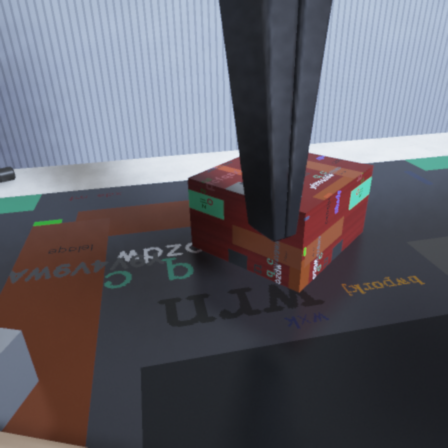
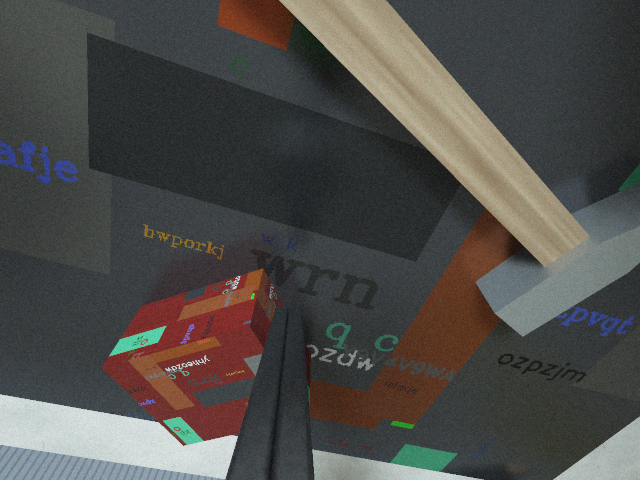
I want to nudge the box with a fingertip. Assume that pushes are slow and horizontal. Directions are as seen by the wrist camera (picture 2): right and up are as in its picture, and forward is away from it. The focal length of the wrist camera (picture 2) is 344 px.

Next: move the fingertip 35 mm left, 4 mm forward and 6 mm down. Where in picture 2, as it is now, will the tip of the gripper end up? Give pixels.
(203, 333)

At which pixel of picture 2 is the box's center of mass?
(222, 359)

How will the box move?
It slides, and turns counterclockwise by about 25° (seen from above).
